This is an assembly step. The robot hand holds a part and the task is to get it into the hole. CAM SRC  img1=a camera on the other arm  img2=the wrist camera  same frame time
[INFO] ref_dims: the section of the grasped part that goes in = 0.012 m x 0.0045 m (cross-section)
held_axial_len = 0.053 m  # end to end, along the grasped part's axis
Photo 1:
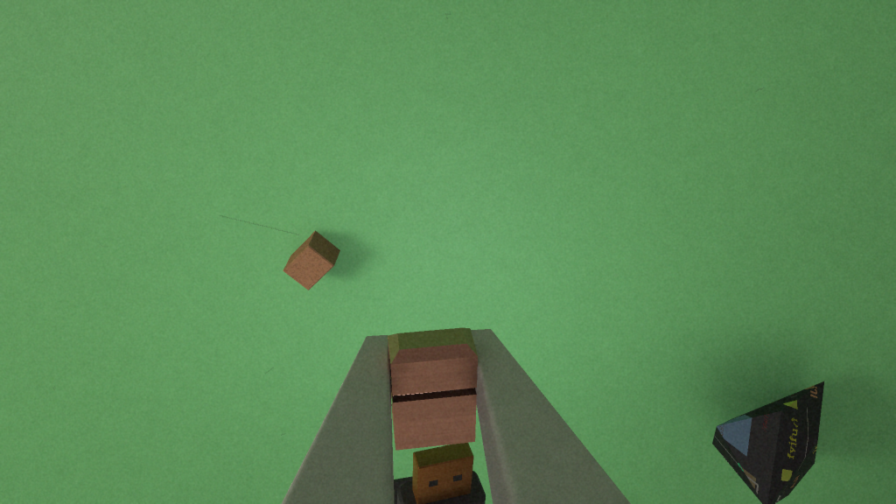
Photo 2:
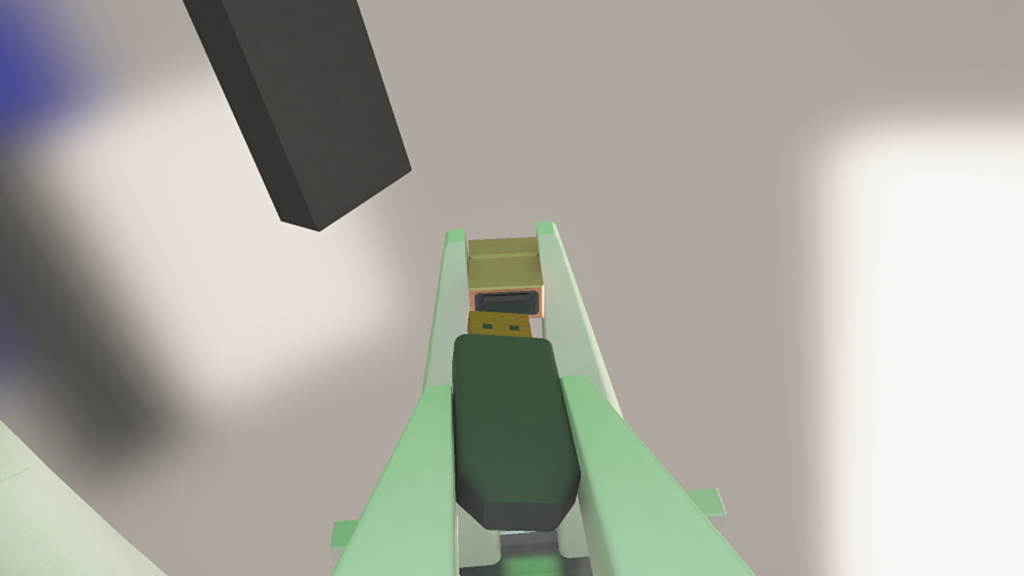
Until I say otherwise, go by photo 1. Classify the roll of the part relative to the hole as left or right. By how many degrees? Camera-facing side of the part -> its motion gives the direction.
9 deg right
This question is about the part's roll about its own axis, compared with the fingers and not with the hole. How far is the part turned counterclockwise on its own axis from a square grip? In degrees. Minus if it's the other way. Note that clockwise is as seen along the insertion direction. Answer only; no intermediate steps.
-9
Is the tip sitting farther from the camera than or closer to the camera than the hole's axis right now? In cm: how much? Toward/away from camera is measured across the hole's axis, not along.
0.1 cm farther
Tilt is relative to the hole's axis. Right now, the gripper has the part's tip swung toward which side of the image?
Right
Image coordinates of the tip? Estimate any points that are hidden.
(443,453)
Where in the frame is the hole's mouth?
(433,431)
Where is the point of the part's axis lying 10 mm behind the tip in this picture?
(441,485)
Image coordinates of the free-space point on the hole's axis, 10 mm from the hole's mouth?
(433,465)
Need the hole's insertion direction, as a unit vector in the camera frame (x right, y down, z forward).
[0.00, -0.85, -0.53]
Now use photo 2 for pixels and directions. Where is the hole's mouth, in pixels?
(506,304)
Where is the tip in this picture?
(497,321)
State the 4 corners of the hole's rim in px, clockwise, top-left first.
(476,295), (536,292), (537,312), (477,315)
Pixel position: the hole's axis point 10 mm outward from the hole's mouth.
(508,330)
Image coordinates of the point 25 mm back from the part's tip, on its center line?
(507,397)
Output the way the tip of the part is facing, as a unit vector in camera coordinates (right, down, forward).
[-0.08, -0.49, 0.87]
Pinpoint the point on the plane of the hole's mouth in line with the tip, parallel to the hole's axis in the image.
(496,301)
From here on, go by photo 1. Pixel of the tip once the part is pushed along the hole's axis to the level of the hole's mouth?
(443,428)
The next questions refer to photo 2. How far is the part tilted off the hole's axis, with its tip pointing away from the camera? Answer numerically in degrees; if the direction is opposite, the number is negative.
1
